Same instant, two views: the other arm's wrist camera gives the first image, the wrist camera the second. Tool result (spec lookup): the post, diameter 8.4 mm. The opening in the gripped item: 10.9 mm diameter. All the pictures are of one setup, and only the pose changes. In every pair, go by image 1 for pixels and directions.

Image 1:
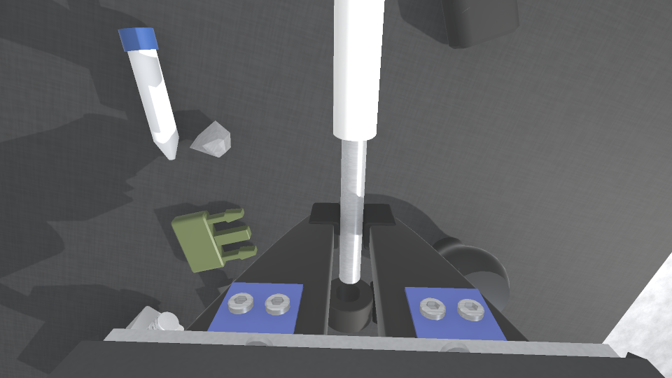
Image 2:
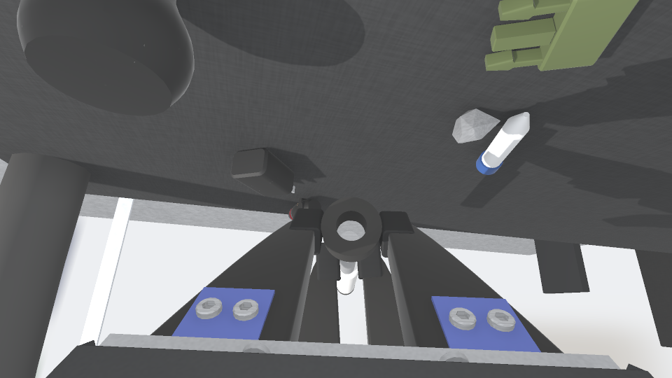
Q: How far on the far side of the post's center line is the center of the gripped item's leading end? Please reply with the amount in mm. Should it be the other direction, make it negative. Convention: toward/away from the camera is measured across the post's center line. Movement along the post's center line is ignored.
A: 0.6
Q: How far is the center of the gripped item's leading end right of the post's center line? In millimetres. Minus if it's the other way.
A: -0.5
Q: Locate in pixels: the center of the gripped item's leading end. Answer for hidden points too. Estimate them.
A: (347, 292)
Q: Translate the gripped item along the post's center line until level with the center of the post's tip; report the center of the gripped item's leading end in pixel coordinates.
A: (348, 276)
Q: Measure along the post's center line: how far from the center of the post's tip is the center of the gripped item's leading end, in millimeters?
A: 8.9 mm

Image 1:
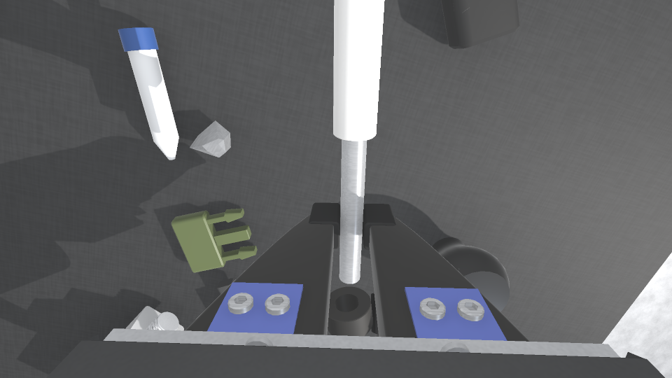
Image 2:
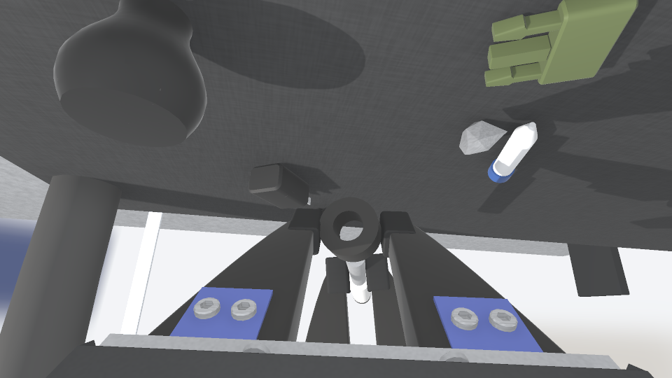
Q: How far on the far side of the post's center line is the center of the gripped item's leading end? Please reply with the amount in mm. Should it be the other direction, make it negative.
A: 4.8
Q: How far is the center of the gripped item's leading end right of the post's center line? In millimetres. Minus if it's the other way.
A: -0.8
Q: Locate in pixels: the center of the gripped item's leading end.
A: (346, 302)
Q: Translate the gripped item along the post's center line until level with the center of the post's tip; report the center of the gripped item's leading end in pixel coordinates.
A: (347, 269)
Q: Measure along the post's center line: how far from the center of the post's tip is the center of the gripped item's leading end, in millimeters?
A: 18.4 mm

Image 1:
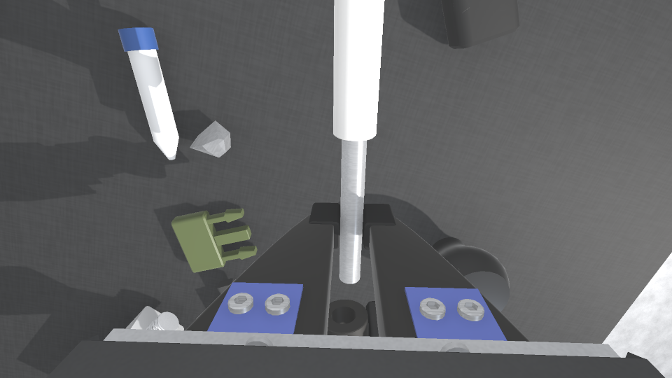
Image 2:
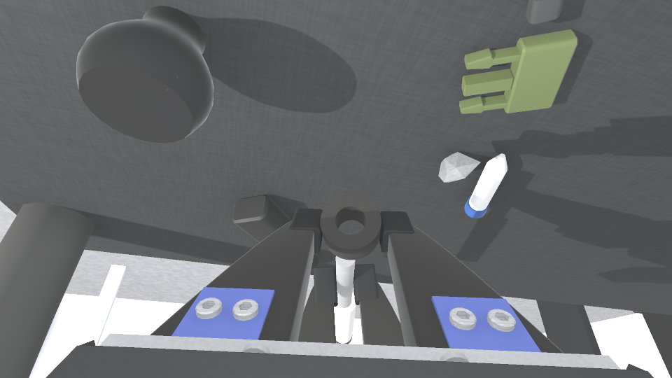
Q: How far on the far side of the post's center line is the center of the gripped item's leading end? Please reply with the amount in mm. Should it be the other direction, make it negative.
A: 0.4
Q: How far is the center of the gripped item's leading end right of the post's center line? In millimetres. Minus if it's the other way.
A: -2.0
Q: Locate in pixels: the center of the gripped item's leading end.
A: (343, 314)
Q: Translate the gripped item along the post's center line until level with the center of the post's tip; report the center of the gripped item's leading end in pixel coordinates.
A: (344, 276)
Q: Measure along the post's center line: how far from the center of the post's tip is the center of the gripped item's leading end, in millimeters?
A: 21.3 mm

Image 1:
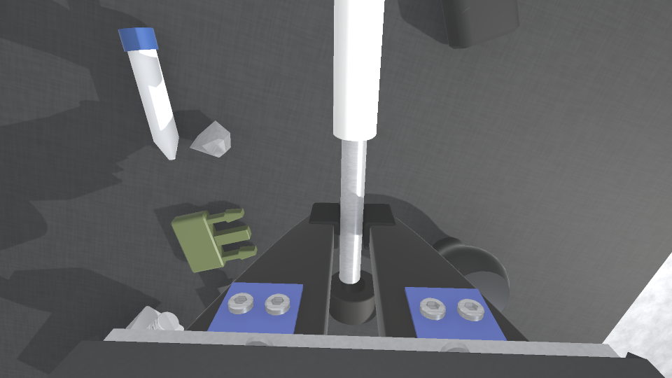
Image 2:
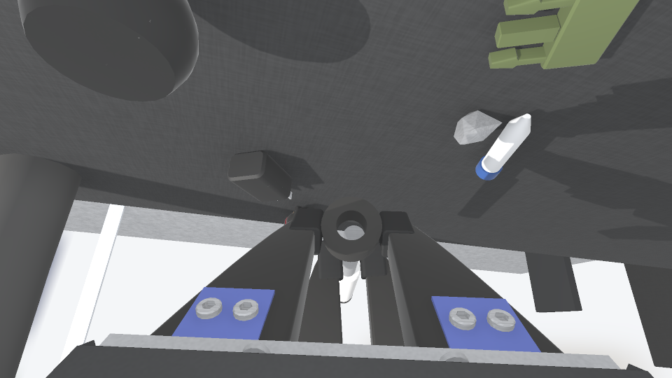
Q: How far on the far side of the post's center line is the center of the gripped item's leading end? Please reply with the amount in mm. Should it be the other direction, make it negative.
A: -0.3
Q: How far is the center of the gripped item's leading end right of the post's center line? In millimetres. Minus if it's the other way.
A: 1.5
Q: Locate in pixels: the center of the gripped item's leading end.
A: (352, 284)
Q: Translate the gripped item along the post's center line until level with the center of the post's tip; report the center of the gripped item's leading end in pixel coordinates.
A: (353, 277)
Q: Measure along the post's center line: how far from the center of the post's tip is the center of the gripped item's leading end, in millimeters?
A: 3.4 mm

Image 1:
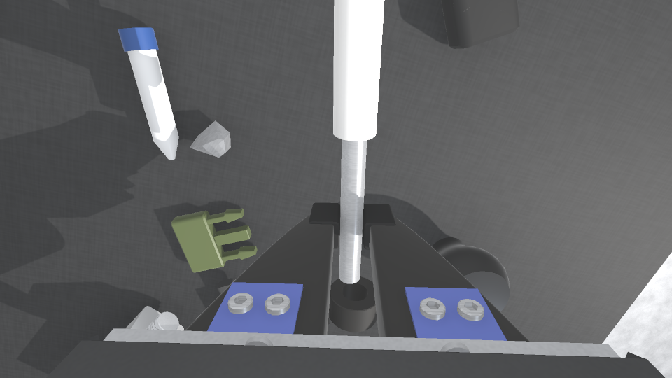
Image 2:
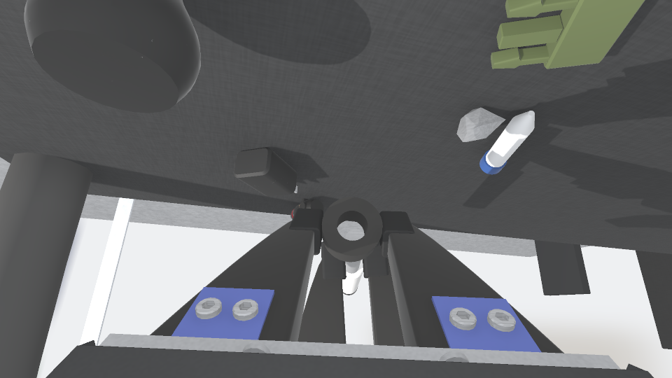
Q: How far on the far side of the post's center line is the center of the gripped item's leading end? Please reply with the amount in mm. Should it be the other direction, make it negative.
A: 0.3
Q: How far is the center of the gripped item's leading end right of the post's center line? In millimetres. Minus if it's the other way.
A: 2.4
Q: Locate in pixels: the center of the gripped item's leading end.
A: (354, 291)
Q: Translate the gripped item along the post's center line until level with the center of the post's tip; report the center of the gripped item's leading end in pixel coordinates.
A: (355, 276)
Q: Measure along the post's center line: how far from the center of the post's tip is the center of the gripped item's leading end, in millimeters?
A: 7.8 mm
